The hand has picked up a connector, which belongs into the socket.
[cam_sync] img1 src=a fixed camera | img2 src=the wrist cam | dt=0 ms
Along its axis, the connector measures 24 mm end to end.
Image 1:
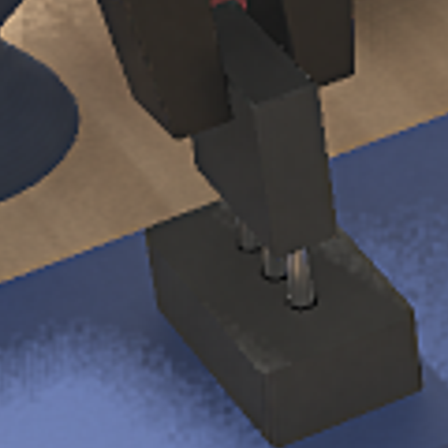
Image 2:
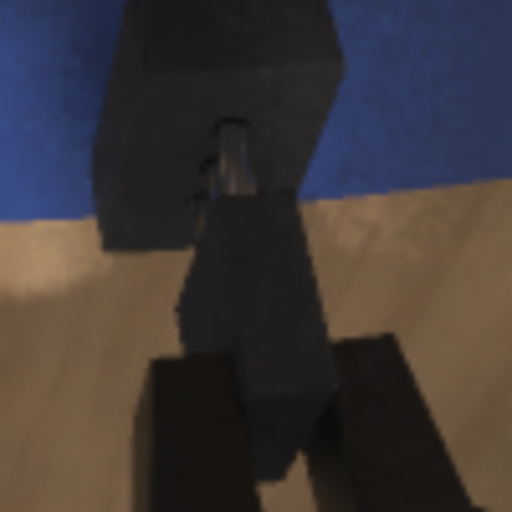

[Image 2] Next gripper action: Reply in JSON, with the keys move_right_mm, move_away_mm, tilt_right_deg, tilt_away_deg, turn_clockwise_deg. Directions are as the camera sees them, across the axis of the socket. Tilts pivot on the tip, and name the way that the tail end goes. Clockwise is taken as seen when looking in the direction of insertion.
{"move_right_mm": 0.2, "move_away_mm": -0.1, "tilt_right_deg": 0, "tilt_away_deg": 0, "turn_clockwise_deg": 0}
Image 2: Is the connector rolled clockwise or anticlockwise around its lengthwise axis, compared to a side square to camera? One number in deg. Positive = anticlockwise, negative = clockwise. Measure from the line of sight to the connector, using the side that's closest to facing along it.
-16
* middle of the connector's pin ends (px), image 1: (276, 271)
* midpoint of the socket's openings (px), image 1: (277, 270)
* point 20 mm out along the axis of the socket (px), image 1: (250, 87)
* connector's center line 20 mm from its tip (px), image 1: (249, 87)
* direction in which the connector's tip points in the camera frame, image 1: [0.05, 0.79, 0.61]
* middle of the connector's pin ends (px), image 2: (216, 168)
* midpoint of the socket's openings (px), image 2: (218, 165)
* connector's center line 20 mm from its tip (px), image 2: (260, 394)
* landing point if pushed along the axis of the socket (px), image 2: (215, 167)
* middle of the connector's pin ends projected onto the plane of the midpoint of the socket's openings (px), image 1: (276, 272)
